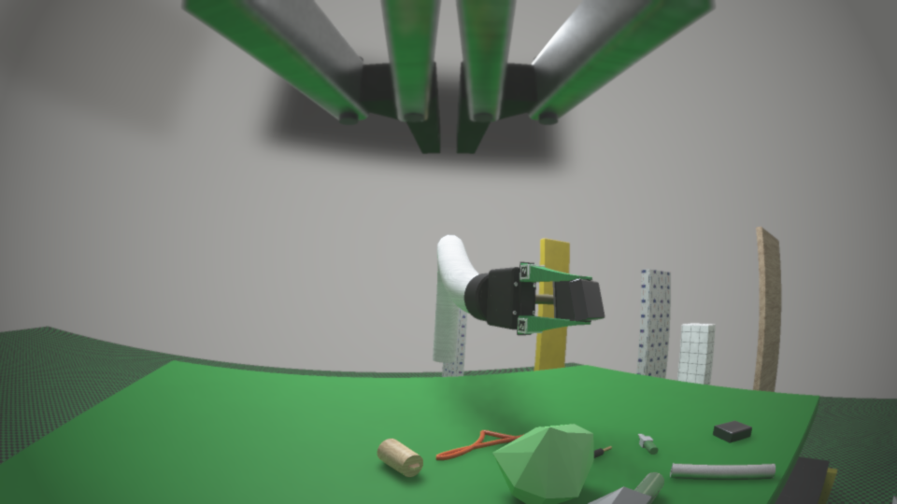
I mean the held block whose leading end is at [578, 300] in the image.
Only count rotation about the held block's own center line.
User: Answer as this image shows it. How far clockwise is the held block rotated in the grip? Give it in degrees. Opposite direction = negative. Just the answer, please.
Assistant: -15
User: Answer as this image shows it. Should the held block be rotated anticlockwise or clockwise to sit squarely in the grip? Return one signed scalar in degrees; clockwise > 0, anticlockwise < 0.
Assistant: 15
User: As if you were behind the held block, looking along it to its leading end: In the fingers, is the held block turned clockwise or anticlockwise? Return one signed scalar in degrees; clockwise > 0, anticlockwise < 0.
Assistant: 15
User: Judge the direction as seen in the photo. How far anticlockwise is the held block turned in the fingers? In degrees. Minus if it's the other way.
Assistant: 15
